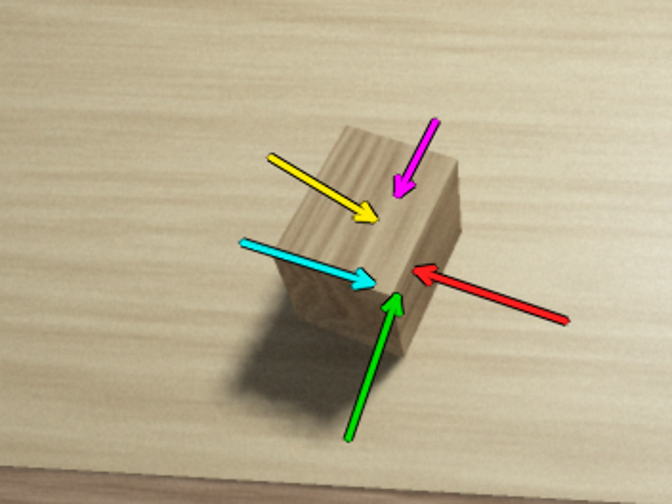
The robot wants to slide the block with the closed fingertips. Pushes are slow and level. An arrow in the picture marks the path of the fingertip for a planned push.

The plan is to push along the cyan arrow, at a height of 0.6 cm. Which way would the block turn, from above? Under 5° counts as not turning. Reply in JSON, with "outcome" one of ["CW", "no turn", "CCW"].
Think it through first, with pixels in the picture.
The push goes from (243, 242) to (371, 283).
In the picture, it goes mostly right.
The center of mass is at (375, 242). Projected to the push's height, it's at (379, 260).
The push's line passes below the center of mass.
Pushing right, below the center of mass, turns it counterclockwise.
Answer: {"outcome": "CCW"}
